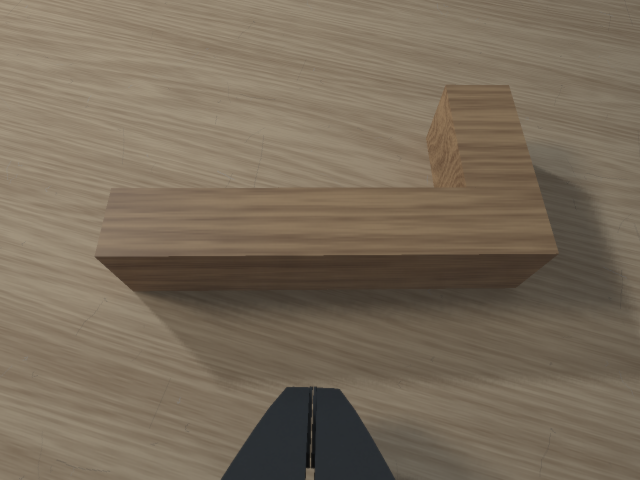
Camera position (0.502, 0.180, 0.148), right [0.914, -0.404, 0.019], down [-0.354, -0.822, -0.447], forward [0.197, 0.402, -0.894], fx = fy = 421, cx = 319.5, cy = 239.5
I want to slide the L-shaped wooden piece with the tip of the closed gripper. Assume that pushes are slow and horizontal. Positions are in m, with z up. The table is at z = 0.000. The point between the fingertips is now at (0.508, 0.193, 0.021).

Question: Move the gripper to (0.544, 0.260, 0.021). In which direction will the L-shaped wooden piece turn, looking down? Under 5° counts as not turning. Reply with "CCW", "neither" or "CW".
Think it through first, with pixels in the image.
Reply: The push goes from (312, 393) to (330, 175).
In the image, it goes mostly up.
The center of mass is at (366, 219). Projected to the push's height, it's at (368, 212).
The push's line passes left of the center of mass.
Pushing up, left of the center of mass, turns it clockwise.
Answer: CW
